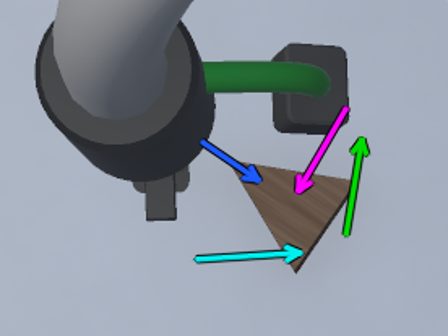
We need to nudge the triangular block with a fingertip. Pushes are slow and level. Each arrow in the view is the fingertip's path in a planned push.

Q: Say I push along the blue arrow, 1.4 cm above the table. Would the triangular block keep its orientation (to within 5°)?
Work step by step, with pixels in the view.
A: The push goes from (202, 142) to (258, 180).
In the view, it goes mostly right.
The center of mass is at (293, 206).
The push's line passes through the center of mass.
Pushing right, through the center of mass, slides it with almost no turn.
Answer: Yes
